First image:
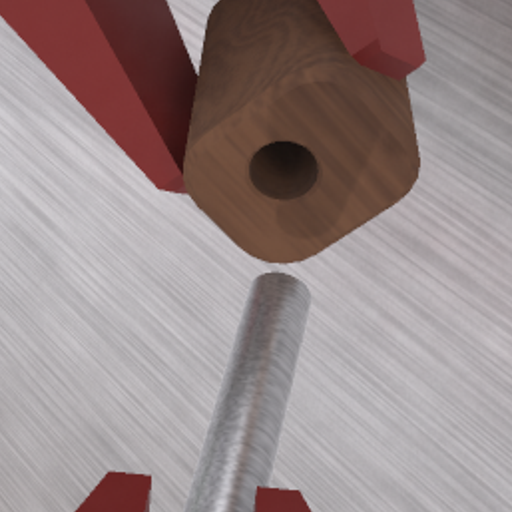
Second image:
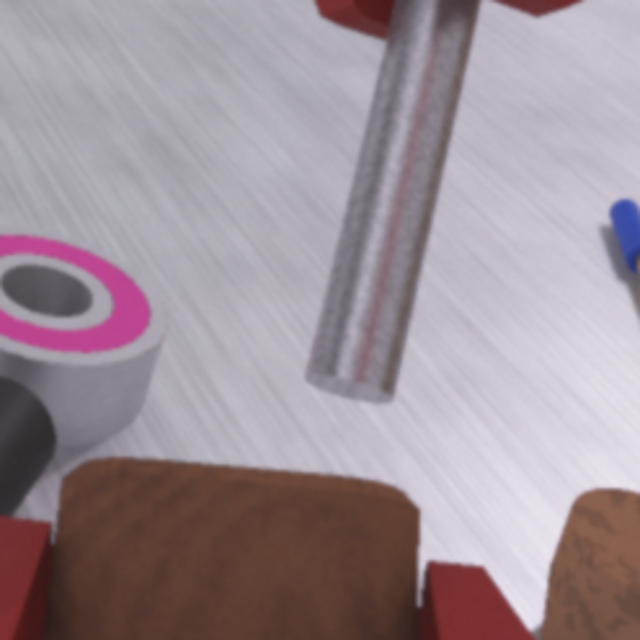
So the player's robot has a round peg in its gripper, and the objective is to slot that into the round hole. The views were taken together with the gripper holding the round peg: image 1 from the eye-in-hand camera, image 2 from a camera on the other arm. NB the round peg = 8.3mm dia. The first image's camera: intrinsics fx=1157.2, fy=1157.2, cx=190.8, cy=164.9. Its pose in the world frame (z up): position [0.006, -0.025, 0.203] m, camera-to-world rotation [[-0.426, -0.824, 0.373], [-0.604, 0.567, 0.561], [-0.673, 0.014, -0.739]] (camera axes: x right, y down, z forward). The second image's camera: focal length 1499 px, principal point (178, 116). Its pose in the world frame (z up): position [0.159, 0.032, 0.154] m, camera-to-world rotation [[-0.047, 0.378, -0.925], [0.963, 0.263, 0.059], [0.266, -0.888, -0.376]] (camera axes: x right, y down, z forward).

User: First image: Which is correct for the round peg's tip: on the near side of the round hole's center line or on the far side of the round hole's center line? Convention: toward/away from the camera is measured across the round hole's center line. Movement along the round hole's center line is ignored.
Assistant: Far side
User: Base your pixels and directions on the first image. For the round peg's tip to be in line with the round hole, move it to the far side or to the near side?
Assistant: Near side
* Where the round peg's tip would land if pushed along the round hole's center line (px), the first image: (281, 247)
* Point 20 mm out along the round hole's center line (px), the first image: (281, 263)
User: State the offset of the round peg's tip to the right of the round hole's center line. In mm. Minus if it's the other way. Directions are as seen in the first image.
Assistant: 0
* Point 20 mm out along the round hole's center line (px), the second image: (273, 255)
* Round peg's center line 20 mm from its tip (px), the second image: (395, 186)
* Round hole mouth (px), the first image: (283, 173)
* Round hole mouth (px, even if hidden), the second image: (257, 487)
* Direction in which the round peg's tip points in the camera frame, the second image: [-0.26, 0.90, -0.34]
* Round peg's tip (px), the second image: (348, 389)
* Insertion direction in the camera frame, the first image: [0.08, -0.52, 0.85]
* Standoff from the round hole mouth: 11 mm
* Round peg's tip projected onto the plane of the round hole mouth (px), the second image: (343, 512)
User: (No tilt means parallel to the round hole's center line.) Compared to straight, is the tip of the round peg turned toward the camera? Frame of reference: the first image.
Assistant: Yes
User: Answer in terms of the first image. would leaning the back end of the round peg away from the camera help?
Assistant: no
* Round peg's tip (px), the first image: (279, 296)
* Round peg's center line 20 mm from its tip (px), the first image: (249, 412)
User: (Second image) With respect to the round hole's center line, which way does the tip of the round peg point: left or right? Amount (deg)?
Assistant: 10° left
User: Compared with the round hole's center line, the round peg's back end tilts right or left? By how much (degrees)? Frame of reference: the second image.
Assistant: 10° right
